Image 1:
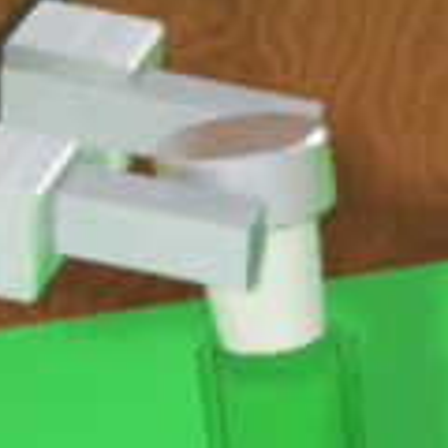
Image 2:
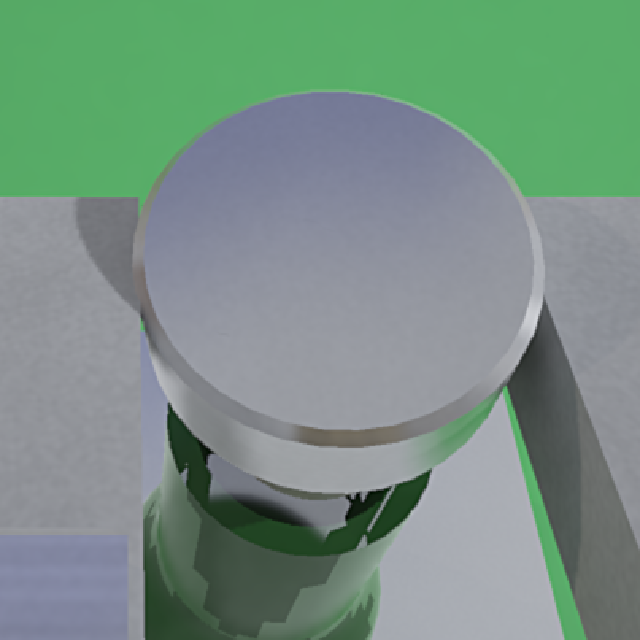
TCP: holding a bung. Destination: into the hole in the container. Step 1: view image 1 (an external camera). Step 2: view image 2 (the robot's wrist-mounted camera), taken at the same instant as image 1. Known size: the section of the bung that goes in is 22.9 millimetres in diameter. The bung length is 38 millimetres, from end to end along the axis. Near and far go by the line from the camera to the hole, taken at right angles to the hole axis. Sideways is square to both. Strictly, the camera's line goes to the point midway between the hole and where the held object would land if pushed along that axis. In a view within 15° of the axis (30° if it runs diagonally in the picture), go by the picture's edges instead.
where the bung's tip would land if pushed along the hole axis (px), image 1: (275, 350)
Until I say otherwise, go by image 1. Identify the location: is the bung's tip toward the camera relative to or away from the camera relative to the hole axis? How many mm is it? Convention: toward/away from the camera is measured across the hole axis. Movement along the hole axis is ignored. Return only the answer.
toward, 0.9 mm
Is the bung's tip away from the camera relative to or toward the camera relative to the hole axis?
toward
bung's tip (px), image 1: (273, 335)
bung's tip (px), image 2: (312, 411)
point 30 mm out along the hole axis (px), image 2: (346, 283)
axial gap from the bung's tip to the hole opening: 3.2 mm
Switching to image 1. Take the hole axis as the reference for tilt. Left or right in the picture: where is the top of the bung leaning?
Left
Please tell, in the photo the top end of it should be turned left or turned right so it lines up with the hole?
right
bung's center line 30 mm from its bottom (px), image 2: (327, 292)
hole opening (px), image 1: (276, 348)
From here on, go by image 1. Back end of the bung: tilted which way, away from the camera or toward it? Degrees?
Away from the camera, 8°
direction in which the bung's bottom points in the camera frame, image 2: [0.11, 0.49, 0.87]
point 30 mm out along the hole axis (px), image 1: (259, 201)
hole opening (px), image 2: (300, 423)
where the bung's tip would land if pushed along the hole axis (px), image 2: (308, 423)
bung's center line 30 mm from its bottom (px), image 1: (246, 180)
